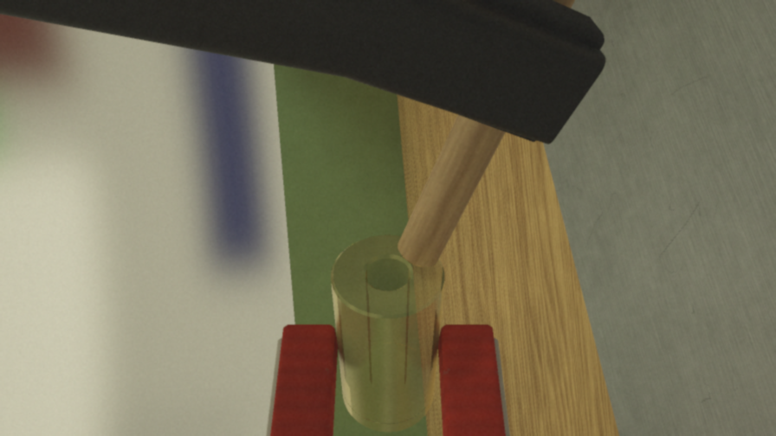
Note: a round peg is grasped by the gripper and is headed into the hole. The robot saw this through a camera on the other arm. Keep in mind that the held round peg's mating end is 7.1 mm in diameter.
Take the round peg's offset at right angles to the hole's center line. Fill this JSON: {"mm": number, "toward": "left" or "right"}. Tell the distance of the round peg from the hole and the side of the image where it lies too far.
{"mm": 4.7, "toward": "right"}

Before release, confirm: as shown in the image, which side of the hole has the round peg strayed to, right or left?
Right

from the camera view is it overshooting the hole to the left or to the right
to the right

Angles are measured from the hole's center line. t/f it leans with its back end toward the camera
false

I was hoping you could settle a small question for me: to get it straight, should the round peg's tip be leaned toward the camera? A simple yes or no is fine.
No

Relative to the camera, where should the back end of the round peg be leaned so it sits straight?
Toward the camera

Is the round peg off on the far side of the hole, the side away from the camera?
Yes

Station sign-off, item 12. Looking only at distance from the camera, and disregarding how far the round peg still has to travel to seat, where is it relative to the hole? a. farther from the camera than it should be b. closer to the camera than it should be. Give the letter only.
a

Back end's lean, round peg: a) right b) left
a

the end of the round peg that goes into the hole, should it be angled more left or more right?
right

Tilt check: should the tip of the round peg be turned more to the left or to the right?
right
